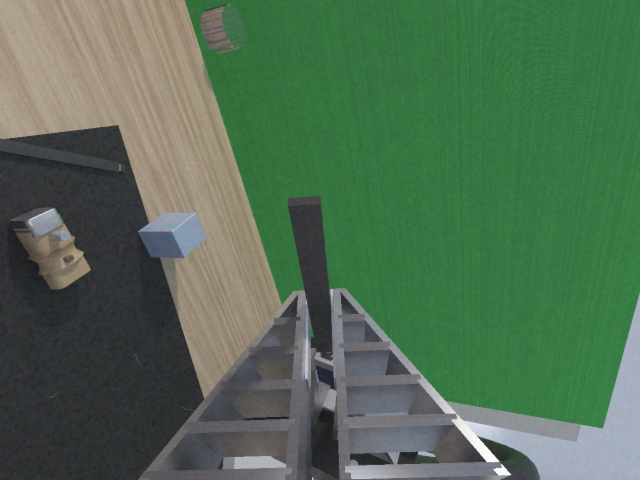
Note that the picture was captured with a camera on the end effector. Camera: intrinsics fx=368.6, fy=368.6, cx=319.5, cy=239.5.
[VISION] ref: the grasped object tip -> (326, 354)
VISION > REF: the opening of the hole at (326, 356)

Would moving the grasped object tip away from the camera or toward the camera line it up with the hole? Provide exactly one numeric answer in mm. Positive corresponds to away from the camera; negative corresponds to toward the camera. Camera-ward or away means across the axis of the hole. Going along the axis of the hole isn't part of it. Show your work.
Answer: Leading end at (326, 354), hole at (326, 356)
Gap along the axis ≈ 4.5 mm
Pushed straight in, it lands at (327, 359)
Its miss has a component of 3.0 px toward the camera
Scale that way ≈ 2.7 px/mm
Offset = 3.0 / 2.7 = 1.1 mm
Answer: +1.1

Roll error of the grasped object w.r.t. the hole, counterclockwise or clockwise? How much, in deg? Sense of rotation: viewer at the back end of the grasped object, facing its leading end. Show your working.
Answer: Across its leading end, its midline runs from (320, 355) to (333, 354)
Matched to the hole, that would run from (321, 352) to (332, 357)
So it's rolled about 23° counterclockwise
Answer: counterclockwise, 23°

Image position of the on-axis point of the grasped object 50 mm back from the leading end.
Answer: (315, 275)

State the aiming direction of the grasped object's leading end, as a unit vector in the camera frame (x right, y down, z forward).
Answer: [0.07, 0.63, 0.77]

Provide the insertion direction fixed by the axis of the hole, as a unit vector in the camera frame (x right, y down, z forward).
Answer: [0.07, 0.63, 0.77]

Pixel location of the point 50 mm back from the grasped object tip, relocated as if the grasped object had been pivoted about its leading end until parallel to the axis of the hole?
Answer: (315, 275)

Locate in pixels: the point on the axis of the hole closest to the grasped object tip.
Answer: (325, 352)
